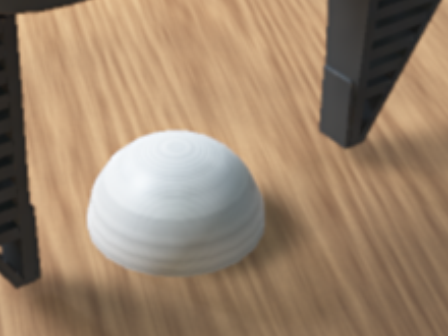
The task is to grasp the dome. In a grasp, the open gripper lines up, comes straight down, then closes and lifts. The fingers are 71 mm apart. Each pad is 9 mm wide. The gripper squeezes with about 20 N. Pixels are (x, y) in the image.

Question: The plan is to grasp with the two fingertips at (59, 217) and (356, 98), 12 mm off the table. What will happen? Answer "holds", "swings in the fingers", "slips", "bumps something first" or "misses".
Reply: slips
